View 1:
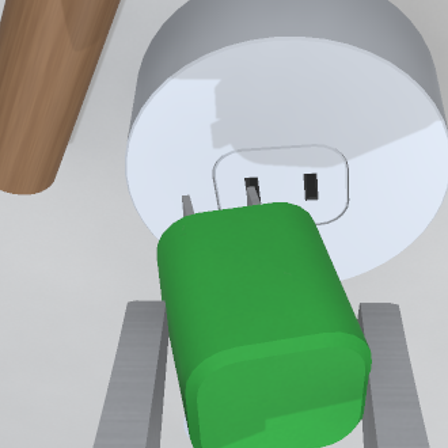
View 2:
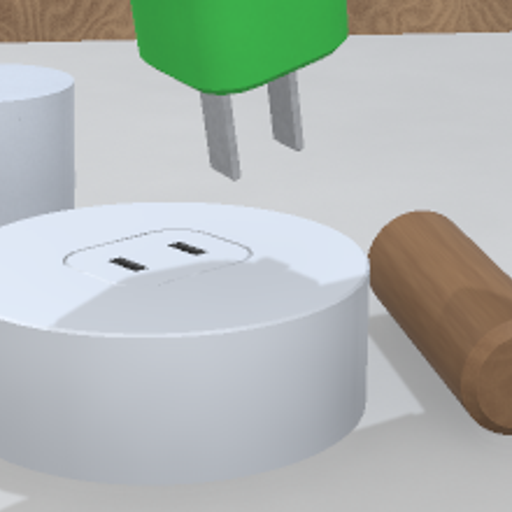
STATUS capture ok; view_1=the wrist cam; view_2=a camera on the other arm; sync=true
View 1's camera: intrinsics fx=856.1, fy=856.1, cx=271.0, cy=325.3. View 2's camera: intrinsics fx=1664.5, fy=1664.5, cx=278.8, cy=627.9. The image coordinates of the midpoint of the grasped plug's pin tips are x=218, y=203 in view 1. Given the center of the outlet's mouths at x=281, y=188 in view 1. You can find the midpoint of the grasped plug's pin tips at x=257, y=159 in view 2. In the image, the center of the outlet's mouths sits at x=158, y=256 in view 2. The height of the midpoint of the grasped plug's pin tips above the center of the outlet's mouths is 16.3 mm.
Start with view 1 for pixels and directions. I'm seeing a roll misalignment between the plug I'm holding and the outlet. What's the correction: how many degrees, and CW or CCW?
6° CCW
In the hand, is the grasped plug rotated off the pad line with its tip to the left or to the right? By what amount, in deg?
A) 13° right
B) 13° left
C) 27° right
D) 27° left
B
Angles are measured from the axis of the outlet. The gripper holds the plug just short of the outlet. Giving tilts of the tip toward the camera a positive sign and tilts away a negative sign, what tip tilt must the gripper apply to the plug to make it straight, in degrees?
+7°
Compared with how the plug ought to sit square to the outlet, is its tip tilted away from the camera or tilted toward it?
Away from the camera
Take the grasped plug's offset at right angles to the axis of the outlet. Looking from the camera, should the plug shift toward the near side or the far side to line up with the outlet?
Far side
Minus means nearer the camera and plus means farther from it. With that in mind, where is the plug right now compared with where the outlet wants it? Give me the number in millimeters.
-10.6 mm
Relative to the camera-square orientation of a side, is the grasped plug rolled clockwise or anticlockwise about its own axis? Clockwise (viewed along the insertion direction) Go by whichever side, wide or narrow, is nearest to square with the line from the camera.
clockwise
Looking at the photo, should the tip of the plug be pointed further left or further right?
It should be pointed further right.
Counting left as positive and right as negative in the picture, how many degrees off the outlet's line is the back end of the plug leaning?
-13°
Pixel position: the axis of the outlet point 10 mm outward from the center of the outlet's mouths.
x=282, y=221
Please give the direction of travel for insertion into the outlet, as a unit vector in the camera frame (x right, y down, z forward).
[0.00, -0.78, 0.63]
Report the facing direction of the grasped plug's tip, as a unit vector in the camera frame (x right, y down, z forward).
[-0.22, -0.68, 0.70]
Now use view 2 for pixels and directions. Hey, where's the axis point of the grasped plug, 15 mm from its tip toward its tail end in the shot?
x=246, y=71
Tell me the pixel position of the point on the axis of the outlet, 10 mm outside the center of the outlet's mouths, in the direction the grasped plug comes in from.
x=156, y=196
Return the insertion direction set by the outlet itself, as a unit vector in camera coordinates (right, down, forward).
[0.00, 0.86, 0.50]
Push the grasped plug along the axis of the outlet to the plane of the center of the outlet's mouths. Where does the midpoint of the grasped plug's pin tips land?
x=258, y=258
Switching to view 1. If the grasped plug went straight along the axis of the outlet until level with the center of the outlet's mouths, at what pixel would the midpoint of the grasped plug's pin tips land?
x=221, y=149
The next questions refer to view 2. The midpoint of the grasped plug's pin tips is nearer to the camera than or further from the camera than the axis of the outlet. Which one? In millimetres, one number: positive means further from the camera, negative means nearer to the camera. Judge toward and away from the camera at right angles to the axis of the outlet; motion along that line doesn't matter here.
-1.8
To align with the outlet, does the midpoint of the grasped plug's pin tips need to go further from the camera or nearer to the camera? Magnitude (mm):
further, 1.8 mm
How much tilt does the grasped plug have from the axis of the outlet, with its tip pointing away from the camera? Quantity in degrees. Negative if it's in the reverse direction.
13
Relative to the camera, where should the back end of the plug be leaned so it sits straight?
Away from the camera
